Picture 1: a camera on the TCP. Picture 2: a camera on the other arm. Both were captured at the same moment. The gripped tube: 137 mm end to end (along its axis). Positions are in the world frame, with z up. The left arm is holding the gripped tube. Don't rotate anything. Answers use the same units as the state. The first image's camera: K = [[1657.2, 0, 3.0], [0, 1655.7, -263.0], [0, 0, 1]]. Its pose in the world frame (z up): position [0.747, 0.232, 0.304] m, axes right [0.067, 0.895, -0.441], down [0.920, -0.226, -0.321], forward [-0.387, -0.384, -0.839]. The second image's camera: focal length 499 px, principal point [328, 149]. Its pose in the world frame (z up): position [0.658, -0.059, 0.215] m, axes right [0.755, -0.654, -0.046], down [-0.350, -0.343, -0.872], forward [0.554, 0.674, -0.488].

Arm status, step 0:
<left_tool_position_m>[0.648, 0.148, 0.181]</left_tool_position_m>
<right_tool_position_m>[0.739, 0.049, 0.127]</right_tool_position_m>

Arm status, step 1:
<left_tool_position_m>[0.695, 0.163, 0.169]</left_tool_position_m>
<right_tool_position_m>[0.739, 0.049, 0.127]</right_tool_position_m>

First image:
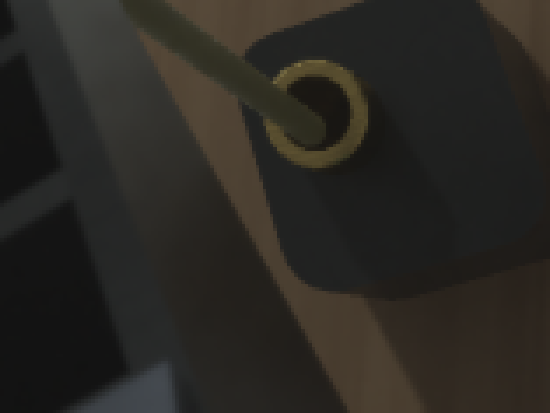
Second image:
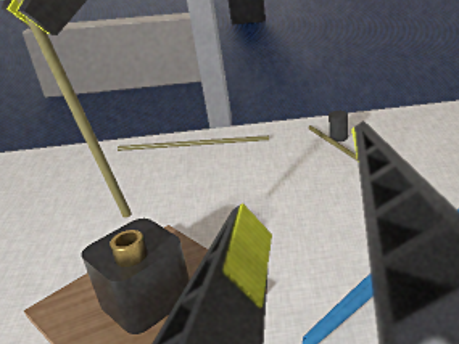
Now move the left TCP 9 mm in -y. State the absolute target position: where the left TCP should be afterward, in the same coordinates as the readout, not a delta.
[0.695, 0.154, 0.169]

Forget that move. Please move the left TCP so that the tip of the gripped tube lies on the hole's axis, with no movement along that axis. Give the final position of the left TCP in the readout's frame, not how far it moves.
[0.691, 0.161, 0.169]
